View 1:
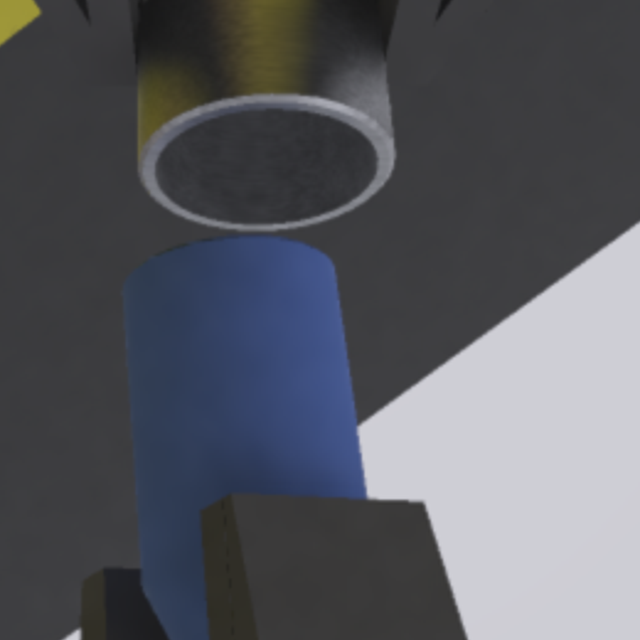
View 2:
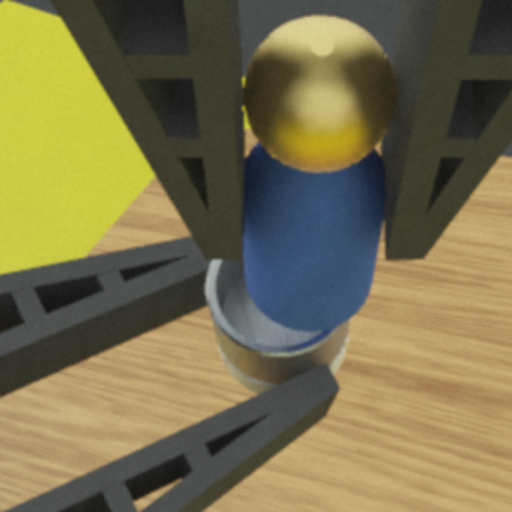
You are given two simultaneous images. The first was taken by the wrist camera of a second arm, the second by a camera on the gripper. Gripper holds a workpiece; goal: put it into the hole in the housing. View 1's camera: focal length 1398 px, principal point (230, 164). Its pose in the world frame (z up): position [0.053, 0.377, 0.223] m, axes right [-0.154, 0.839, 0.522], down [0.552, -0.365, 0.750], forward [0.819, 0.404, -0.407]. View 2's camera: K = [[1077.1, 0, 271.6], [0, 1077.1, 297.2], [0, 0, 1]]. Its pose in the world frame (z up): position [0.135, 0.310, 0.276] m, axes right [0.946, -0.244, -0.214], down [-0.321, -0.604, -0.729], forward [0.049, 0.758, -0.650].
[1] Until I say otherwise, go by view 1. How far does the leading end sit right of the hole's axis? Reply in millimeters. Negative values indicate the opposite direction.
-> -3.4
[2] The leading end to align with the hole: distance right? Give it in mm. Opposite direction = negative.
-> 3.4
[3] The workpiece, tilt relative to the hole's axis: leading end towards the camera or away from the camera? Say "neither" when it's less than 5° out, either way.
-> neither
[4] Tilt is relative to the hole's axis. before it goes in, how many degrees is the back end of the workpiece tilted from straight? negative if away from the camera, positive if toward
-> -4°
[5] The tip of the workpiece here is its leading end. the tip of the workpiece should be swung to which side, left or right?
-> right
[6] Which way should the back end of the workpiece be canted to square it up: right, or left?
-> It should be canted left.
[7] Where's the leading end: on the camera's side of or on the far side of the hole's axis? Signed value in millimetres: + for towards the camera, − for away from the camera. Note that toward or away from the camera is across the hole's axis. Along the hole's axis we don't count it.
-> -2.7
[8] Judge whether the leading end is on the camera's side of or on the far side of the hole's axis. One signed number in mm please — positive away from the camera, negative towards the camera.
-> 2.7
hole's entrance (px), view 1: (266, 170)
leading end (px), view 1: (228, 277)
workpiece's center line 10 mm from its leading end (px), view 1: (241, 399)
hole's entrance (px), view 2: (279, 285)
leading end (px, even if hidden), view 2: (308, 274)
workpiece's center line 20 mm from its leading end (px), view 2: (313, 197)
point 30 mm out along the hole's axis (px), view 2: (273, 190)
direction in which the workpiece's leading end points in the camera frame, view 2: [0.00, 0.43, 0.90]
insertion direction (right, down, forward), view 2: [0.03, 0.35, 0.94]
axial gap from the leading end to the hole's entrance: 8.0 mm
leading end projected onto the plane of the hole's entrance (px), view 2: (308, 296)
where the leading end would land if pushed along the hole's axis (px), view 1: (225, 189)
